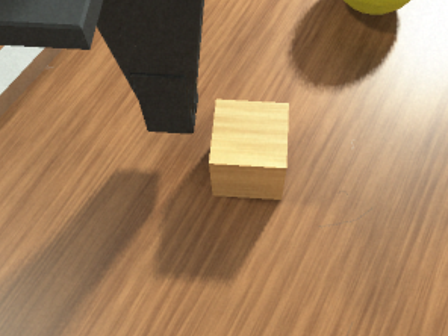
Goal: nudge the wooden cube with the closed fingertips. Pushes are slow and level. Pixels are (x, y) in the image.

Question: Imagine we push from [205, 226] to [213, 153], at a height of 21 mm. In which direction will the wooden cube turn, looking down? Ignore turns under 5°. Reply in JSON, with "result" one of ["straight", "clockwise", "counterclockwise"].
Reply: {"result": "clockwise"}
